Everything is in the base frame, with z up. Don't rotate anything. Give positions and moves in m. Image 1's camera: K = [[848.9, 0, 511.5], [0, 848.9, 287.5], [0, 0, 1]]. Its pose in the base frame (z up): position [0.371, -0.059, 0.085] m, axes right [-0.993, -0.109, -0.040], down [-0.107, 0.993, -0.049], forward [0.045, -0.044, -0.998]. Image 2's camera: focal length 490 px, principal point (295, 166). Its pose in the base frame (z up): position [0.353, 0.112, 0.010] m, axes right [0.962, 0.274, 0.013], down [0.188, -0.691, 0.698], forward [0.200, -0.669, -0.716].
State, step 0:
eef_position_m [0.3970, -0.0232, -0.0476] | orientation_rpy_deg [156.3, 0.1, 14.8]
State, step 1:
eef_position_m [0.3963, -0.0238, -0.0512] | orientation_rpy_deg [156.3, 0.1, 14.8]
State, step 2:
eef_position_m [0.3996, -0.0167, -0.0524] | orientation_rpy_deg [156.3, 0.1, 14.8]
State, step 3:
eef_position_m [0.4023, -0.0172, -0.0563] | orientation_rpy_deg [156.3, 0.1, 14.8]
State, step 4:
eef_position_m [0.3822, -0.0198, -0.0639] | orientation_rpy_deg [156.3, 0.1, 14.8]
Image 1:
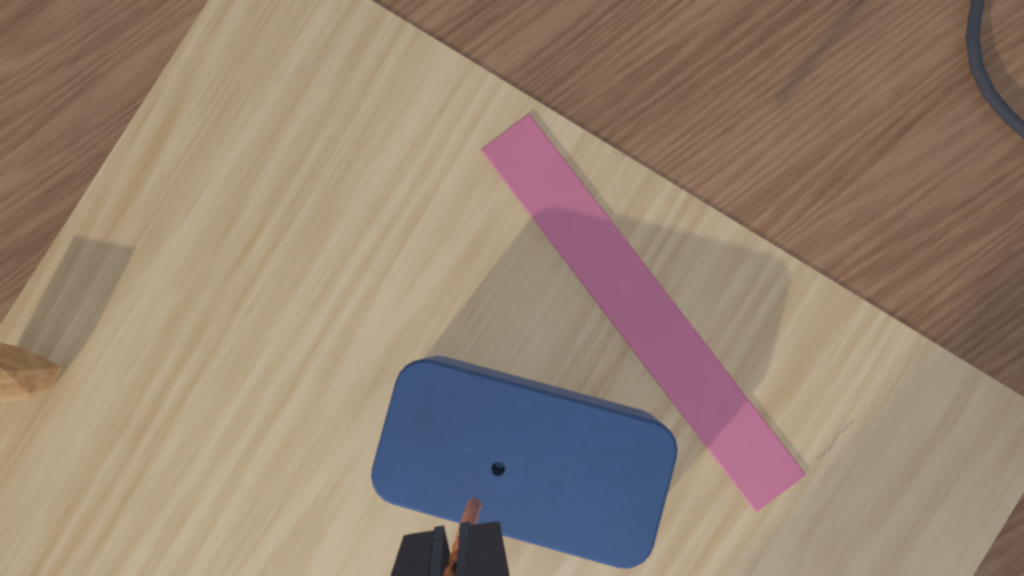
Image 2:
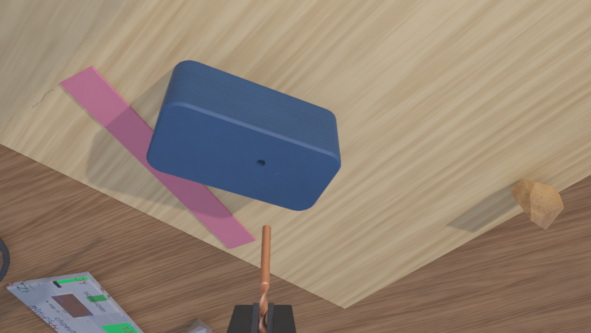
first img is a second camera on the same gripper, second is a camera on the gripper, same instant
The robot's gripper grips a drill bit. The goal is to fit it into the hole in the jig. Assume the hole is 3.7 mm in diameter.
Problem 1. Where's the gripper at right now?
[0.3822, -0.0198, -0.0639]
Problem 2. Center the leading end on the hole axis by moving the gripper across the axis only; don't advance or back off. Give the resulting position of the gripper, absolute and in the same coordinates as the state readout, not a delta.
[0.3793, -0.0221, -0.0639]
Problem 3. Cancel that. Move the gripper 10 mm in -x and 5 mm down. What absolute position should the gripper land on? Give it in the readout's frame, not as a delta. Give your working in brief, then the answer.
Now at [0.3822, -0.0198, -0.0639]
Move by [-0.0100, 0.0000, -0.0050]
x: 0.3822 - 0.0100 = 0.3722
y: -0.0198 + 0.0000 = -0.0198
z: -0.0639 - 0.0050 = -0.0689
Answer: [0.3722, -0.0198, -0.0689]
